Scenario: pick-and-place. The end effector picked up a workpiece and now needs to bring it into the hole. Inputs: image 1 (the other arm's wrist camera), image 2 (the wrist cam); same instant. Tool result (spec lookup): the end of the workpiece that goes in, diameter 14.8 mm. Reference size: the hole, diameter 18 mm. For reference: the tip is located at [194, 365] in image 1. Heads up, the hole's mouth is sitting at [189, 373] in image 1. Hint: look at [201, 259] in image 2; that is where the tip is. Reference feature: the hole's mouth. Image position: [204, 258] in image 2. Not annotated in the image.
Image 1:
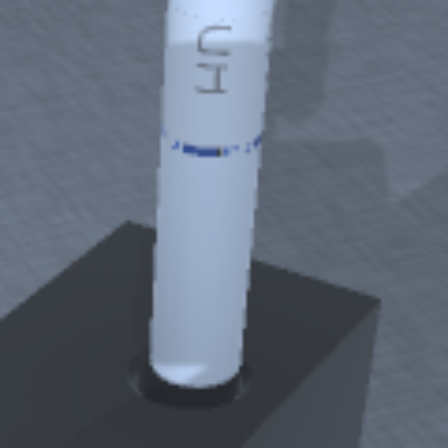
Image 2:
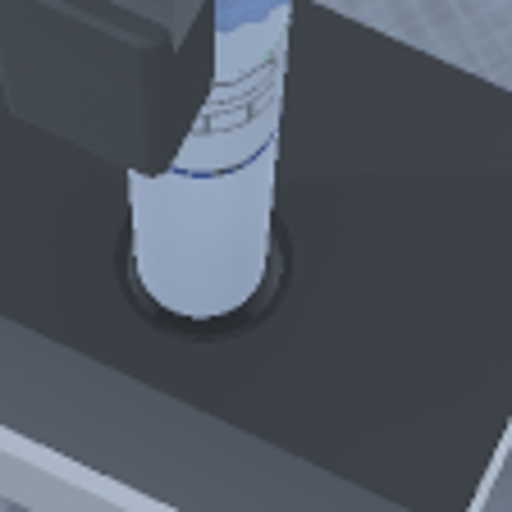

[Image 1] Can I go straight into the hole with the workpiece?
Yes. It's lined up and straight, so slide it straight in.
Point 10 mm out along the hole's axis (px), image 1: [192, 321]
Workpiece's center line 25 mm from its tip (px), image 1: [204, 228]
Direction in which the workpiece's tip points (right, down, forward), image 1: [-0.02, 0.75, 0.66]
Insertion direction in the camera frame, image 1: [-0.02, 0.76, 0.66]
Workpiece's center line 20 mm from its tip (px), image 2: [201, 190]
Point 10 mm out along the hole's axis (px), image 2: [205, 225]
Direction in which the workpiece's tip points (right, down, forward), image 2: [-0.05, 0.27, 0.96]
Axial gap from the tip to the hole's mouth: 2.0 mm
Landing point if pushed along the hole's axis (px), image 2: [200, 265]
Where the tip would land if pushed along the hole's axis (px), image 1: [194, 375]
